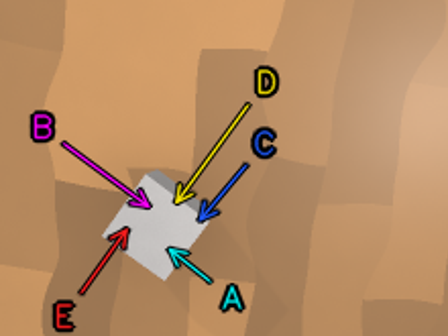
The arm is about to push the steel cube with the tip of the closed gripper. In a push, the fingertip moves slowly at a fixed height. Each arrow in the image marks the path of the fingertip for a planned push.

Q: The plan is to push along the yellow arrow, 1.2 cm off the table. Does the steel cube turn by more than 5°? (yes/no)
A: no
